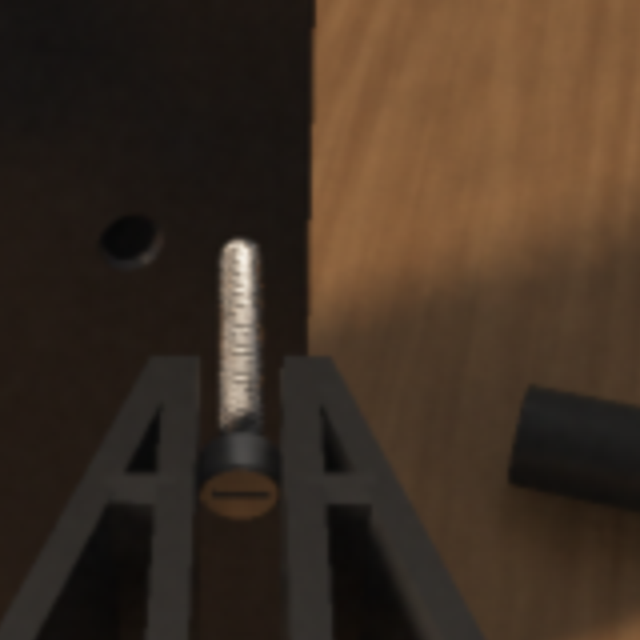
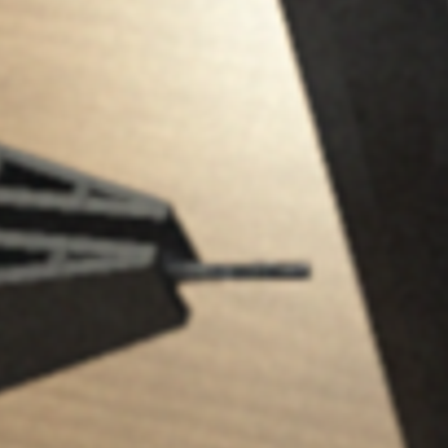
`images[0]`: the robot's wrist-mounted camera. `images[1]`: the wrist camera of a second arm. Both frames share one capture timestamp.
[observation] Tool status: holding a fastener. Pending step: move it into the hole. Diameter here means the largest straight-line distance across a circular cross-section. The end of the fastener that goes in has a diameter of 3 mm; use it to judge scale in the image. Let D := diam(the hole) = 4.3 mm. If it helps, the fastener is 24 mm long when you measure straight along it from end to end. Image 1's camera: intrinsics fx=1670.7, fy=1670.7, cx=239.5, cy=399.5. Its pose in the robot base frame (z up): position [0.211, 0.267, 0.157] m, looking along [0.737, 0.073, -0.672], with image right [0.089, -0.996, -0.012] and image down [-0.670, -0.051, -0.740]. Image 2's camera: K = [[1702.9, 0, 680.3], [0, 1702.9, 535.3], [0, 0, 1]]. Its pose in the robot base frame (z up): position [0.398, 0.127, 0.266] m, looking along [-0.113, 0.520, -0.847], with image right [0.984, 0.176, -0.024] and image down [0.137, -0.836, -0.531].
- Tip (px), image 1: [241, 253]
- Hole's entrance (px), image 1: [131, 242]
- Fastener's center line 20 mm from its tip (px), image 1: [240, 453]
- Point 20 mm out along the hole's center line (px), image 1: [200, 403]
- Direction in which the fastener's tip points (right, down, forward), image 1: [0.00, -0.74, 0.67]
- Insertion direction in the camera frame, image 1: [-0.29, -0.64, 0.71]
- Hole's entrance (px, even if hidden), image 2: [353, 236]
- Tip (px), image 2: [308, 271]
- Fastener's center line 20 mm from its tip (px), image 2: [177, 272]
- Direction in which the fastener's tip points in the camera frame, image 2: [0.99, 0.01, -0.16]
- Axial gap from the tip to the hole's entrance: 6.9 mm
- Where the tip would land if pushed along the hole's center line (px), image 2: [355, 262]
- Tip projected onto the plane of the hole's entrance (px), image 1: [216, 203]
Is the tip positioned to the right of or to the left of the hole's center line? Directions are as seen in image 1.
Right
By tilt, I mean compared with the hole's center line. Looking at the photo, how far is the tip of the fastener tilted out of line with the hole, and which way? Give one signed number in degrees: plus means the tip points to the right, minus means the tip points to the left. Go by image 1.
18°
